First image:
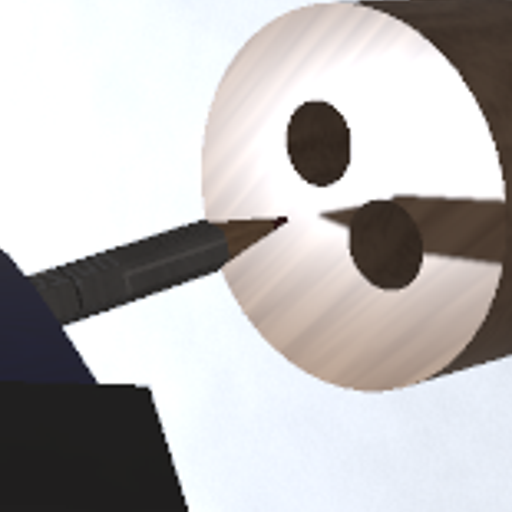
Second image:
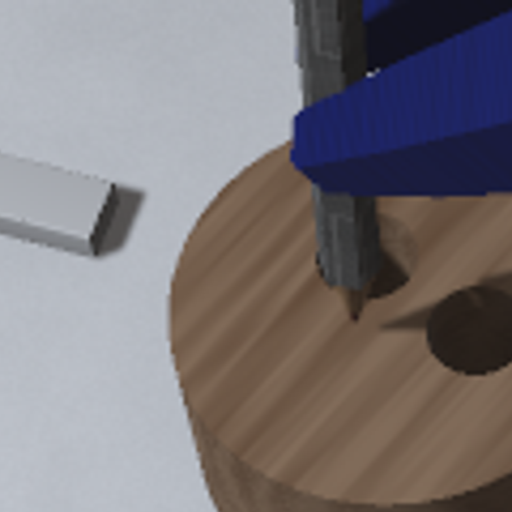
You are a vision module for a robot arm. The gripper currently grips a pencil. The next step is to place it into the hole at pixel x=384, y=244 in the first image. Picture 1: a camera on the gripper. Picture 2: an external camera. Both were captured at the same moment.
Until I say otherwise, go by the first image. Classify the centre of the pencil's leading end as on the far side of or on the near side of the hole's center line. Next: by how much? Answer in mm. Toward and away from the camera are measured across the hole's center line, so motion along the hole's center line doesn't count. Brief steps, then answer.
The first image: leading end at x=286, y=219, hole at x=384, y=244
The second image: leading end at x=355, y=319, hole at x=477, y=330
Let g be the gap along the axis, d the offset away from the first image's camera, and s the offset downward in the first image
s ≈ -6.2 mm
In the first image it looks 12.2 mm out along the axis: 0.68 g + 0.73 d + 0.02 s = 12.2
In the second image it looks -14.7 mm across the axis (right is positive): -0.95 d + 0.3 s = -14.7
Solving: g = 3.6 mm, d = 13.5 mm
=> far side, 13.5 mm

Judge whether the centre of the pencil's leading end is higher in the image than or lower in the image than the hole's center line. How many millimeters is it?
higher, 6.2 mm

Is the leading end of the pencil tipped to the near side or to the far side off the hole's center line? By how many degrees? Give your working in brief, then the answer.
If it were straight, the pencil would be seen about 47° from end-on
It's seen about 46° from end-on
Its rear end leans 47 - 46 = 1° to the near side, so its leading end points to the far side
=> far side, 1 degree

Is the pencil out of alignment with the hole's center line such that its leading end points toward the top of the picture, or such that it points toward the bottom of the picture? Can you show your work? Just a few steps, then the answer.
Leading end at x=286, y=219
30 mm back along its center line: x=128, y=273
If it were straight, that would be at x=119, y=250
The difference has a component of 24.4 px toward the bottom of the picture
At about 7.46 px/mm, that's 24.4 / 7.46 = 3.3 mm
Its rear end leans asin(3.3 / 30) = 6° that way, so its leading end points toward the top of the picture
=> up
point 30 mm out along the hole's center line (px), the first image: x=214, y=280
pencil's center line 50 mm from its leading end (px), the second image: x=337, y=119
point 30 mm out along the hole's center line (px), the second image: x=455, y=195
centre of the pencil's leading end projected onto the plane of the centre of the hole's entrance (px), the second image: x=358, y=335
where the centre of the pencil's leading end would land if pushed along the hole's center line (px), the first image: x=304, y=216

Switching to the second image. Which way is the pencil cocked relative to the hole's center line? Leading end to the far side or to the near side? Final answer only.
far side
